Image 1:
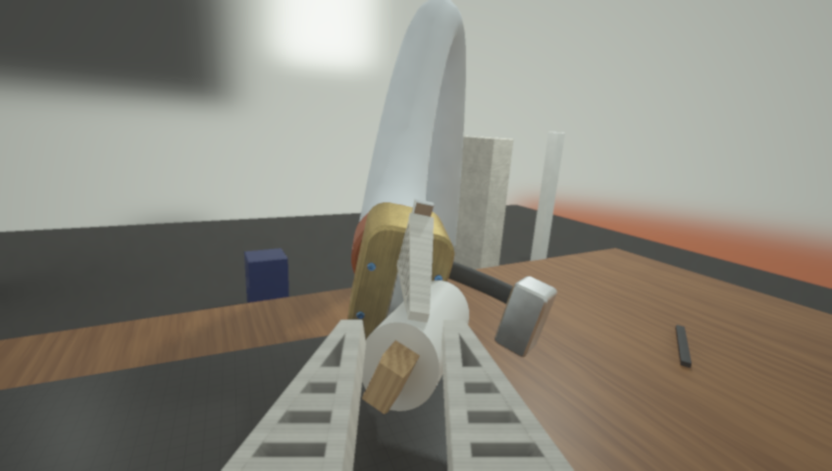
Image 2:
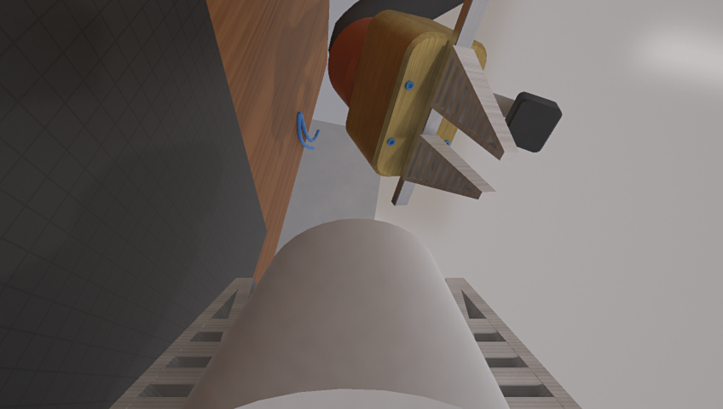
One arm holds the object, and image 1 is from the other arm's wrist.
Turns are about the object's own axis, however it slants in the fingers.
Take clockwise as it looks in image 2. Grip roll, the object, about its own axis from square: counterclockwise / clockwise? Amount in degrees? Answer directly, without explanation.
Counterclockwise, 9.7°

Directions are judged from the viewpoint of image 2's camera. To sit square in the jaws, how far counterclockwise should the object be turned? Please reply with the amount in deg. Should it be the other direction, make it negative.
-9.7

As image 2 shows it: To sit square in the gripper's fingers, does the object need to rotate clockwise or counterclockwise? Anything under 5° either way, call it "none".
Clockwise

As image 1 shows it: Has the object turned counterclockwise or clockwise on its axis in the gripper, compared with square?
Clockwise

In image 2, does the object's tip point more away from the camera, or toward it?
Away
